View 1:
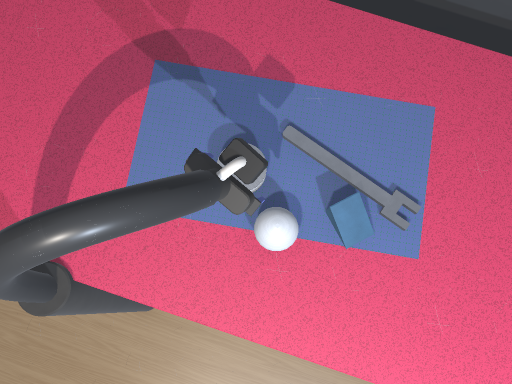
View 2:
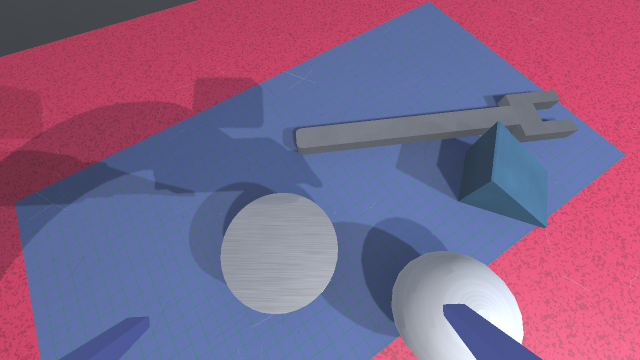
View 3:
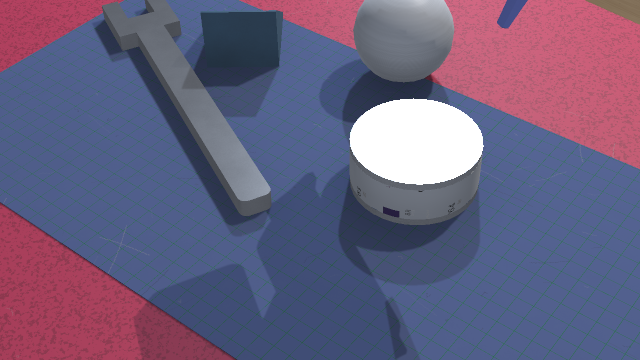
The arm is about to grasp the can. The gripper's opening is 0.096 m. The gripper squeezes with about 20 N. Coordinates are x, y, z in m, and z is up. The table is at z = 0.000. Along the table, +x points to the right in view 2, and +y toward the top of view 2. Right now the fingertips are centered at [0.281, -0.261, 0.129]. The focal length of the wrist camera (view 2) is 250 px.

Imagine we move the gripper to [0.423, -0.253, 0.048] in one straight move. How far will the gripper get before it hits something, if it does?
About 0.134 m

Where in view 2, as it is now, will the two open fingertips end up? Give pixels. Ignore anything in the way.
[460, 289] and [614, 283]

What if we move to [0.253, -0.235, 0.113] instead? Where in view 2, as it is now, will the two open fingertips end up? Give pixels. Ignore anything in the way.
[124, 244] and [348, 235]

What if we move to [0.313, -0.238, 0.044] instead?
[286, 264] and [429, 258]

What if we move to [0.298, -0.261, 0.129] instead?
[201, 321] and [496, 309]

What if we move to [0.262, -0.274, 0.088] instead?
[160, 339] and [368, 331]

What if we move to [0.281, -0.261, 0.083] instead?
[209, 306] and [402, 298]
